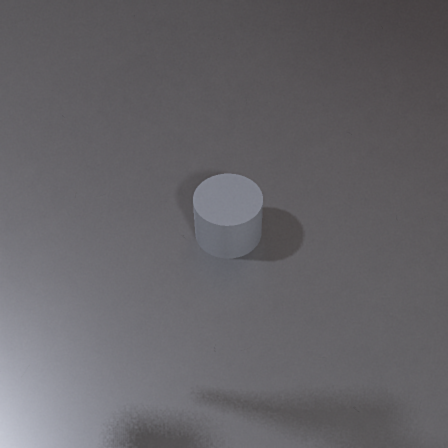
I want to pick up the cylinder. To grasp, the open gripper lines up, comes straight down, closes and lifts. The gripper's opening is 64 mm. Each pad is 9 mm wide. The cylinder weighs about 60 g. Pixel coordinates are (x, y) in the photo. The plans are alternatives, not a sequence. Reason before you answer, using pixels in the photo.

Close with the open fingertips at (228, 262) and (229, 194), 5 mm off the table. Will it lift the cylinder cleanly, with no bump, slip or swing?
Way in: clear.
The fingers overlap it by 32 mm from their tips.
Width at the pads: 47 mm
Once gripped, the pads press on it head-on.
Weight: about 60 g
Center of mass: (228, 215), 1 mm horizontally from the middle of where it's gripped
The pads can hold that.
Answer: Yes

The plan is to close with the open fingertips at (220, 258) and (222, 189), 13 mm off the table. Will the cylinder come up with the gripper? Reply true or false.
Way in: clear.
The fingers overlap it by 24 mm from their tips.
Width at the pads: 48 mm
Once gripped, the pads press on it head-on.
Weight: about 60 g
Center of mass: (228, 215), 5 mm horizontally from the middle of where it's gripped
The pads can hold that.
Answer: true

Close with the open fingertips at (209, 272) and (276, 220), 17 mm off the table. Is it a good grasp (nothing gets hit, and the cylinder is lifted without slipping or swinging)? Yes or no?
Way in: clear.
The fingers overlap it by 19 mm from their tips.
They only catch its edge, so the first finger pushes it aside.
Answer: No

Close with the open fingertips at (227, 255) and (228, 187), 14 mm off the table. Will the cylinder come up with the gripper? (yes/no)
Way in: clear.
The fingers overlap it by 23 mm from their tips.
Width at the pads: 48 mm
Once gripped, the pads press on it head-on.
Weight: about 60 g
Center of mass: (228, 215), 1 mm horizontally from the middle of where it's gripped
The pads can hold that.
Answer: yes
